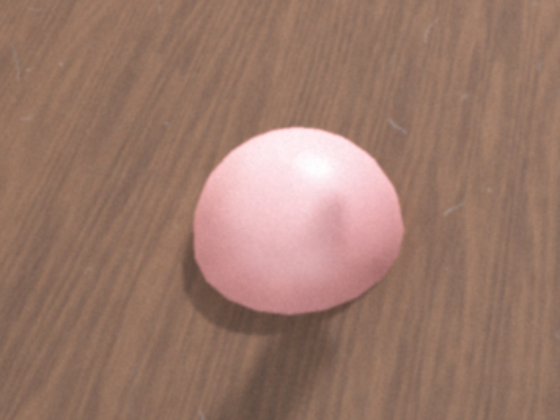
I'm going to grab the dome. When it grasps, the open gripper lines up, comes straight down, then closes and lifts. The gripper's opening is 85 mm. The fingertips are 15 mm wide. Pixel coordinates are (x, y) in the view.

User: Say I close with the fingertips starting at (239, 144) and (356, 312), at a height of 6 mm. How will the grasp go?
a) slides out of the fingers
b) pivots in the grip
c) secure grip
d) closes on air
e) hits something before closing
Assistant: c
